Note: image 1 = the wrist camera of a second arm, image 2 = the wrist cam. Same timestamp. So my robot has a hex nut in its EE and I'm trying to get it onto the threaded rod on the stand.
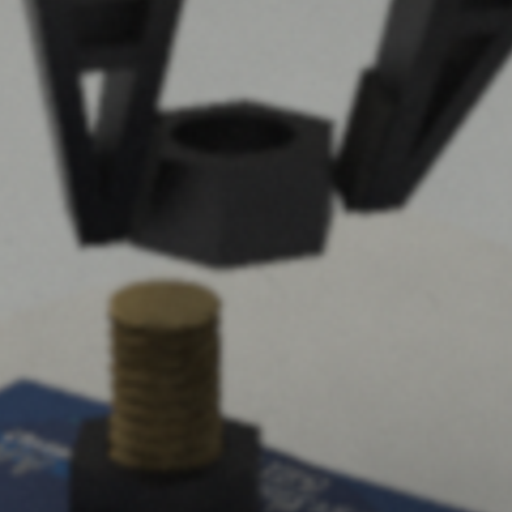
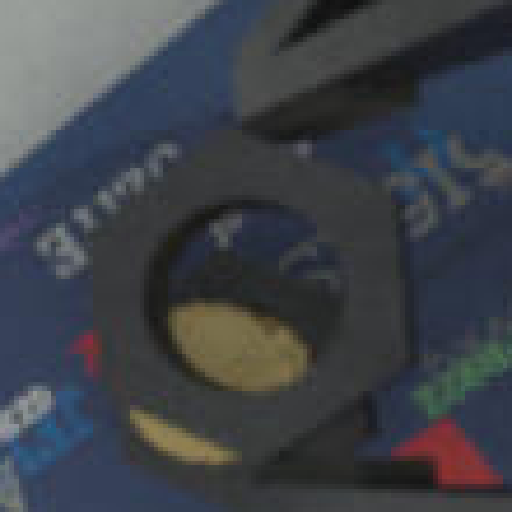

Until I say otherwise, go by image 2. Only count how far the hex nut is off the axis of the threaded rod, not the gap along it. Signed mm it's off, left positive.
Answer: -5 mm
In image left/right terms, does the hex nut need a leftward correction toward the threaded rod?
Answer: Yes
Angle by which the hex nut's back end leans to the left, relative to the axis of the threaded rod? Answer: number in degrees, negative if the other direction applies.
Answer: 0
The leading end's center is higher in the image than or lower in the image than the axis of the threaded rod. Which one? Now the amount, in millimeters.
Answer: higher, 6 mm
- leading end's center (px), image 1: (233,232)
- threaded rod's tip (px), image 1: (164,298)
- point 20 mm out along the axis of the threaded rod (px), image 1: (162,107)
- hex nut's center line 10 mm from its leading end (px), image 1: (233,135)
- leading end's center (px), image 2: (262,300)
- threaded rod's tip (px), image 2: (204,383)
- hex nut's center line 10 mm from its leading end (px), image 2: (242,295)
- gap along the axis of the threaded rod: 8 mm
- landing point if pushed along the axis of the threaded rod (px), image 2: (276,304)
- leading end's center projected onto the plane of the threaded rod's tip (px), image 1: (233,310)
